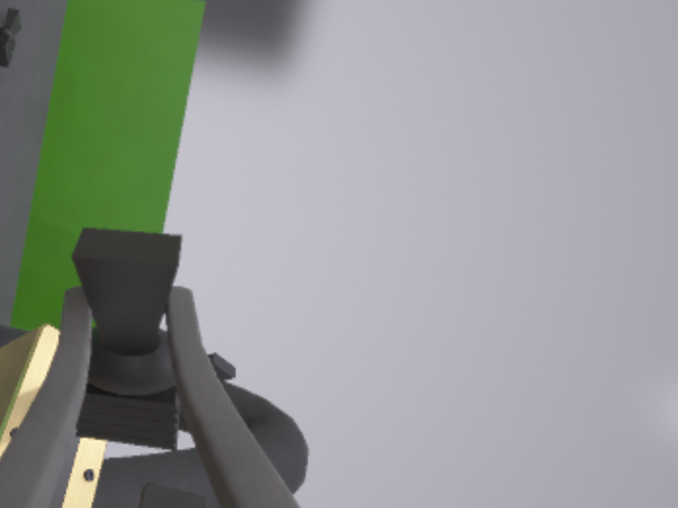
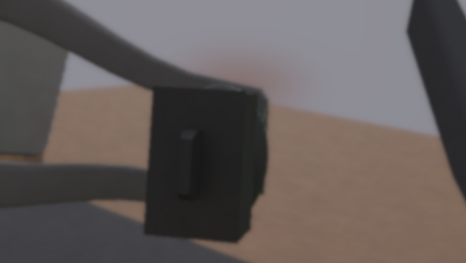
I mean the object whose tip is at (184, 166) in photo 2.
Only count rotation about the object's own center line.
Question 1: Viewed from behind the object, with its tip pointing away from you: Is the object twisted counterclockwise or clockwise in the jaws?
clockwise
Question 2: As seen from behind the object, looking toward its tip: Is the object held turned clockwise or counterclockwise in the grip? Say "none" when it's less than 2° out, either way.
clockwise
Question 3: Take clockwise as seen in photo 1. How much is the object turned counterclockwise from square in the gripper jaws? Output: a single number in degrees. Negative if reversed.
-10
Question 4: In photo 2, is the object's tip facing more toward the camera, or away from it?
toward
